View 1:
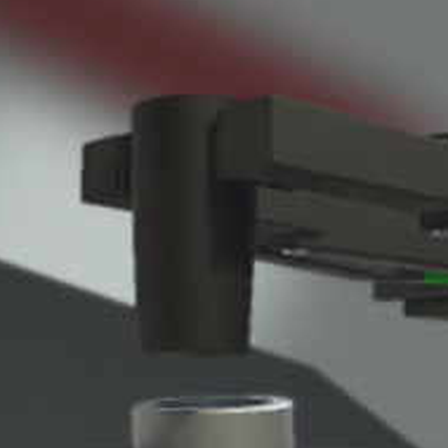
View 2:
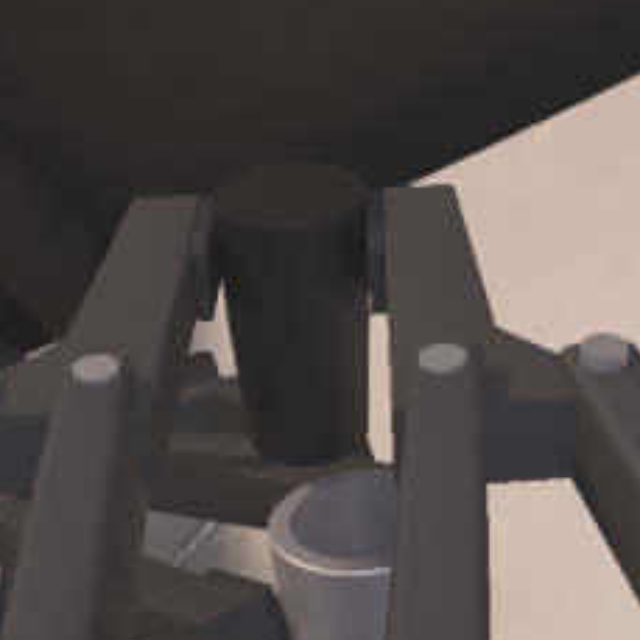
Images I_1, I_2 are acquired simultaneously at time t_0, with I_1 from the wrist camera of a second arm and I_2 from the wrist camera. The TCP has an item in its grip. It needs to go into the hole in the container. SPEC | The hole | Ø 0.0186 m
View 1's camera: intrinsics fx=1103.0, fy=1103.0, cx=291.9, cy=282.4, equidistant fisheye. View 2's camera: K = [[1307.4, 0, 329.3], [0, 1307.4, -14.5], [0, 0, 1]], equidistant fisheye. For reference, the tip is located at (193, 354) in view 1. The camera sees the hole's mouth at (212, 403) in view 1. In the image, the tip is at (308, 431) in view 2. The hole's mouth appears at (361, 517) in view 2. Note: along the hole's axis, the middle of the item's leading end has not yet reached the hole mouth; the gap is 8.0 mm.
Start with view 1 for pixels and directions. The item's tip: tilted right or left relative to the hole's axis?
Left

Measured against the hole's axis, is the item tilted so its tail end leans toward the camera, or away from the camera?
Away

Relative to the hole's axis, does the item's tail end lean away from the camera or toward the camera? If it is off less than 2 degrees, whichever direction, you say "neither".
Away

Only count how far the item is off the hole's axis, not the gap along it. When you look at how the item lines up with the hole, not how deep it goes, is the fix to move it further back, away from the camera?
Yes

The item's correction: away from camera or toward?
Away from the camera.
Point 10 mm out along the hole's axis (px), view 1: (210, 337)
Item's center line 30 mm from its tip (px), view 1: (195, 146)
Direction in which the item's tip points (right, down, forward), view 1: [0.00, 0.99, -0.11]
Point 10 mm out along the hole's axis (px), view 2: (354, 452)
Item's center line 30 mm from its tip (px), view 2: (291, 231)
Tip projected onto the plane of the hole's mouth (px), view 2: (314, 481)
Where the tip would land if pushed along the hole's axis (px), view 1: (194, 410)

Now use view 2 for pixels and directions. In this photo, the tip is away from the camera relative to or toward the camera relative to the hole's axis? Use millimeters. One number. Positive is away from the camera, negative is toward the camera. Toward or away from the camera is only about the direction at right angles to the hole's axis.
10.1

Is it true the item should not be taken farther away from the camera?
Yes
